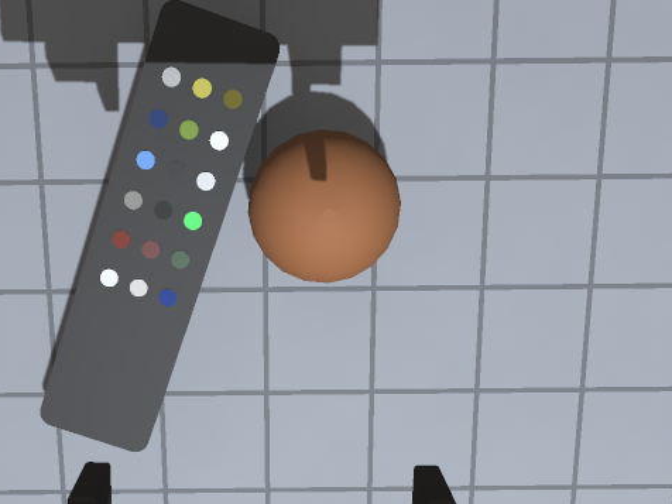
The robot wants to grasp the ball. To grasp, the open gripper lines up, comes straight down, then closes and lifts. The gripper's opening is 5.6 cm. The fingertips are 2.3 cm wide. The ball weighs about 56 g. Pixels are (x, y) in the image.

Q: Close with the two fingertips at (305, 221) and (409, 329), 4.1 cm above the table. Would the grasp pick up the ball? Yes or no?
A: No
